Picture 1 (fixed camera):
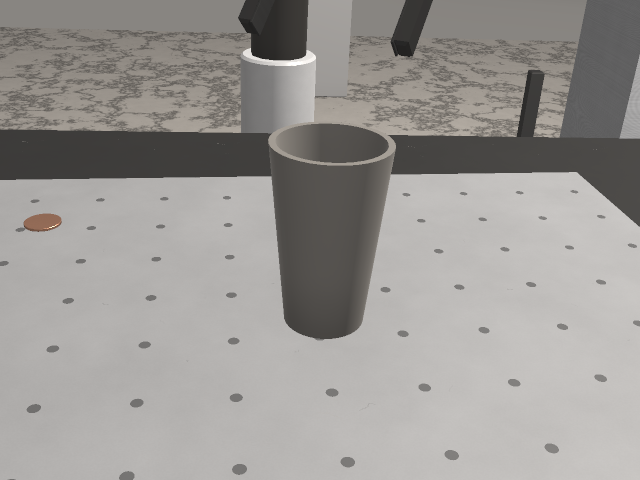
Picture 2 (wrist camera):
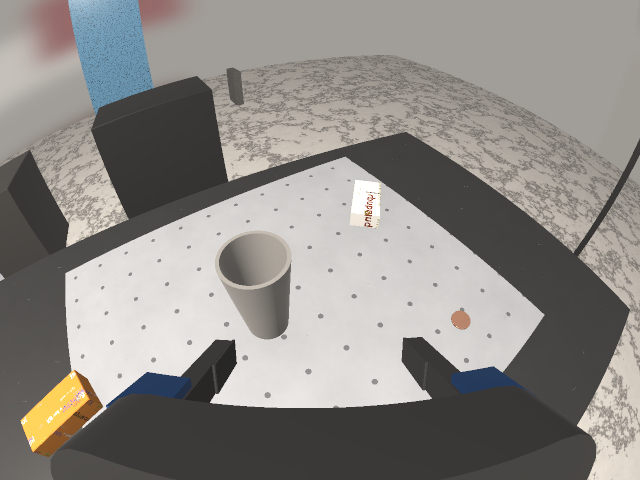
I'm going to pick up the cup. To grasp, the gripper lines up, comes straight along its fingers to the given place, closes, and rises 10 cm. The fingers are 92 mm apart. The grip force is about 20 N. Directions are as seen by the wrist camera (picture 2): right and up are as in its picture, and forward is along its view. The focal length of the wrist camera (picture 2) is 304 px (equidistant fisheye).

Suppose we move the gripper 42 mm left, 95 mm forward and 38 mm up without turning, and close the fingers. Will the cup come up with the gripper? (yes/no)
yes

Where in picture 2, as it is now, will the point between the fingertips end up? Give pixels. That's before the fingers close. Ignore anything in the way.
(269, 267)

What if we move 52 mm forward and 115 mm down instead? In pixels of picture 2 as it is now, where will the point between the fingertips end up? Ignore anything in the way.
(319, 453)

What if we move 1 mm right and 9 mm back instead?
(322, 359)

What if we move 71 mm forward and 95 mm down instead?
(319, 422)

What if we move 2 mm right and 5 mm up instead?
(323, 344)
